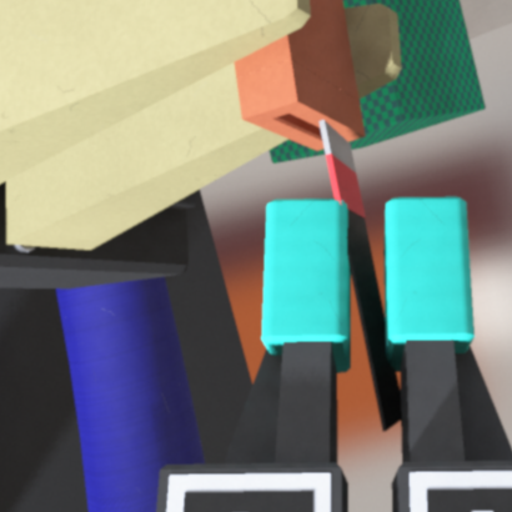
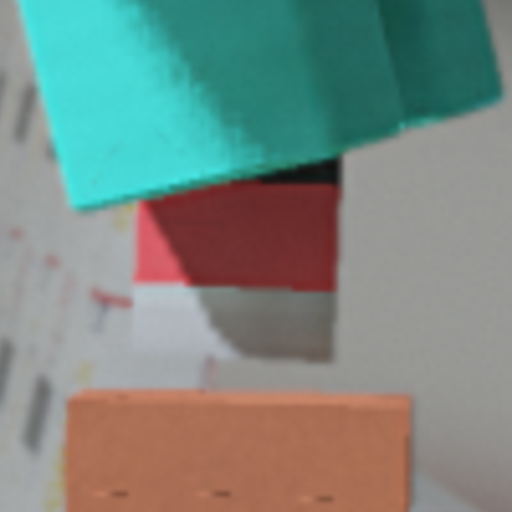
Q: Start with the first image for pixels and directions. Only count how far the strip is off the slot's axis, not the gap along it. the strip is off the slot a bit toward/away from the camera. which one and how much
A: toward, 3 mm
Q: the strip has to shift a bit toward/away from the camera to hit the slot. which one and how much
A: away, 3 mm
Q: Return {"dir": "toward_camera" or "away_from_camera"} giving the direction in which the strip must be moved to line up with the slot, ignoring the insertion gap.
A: {"dir": "away_from_camera"}
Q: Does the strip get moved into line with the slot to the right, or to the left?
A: left
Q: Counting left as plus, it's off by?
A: -3 mm
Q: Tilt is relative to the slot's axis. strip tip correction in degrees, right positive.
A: 2
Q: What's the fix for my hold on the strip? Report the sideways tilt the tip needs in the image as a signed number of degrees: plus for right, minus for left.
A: 2°
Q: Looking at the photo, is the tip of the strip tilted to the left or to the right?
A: To the left.
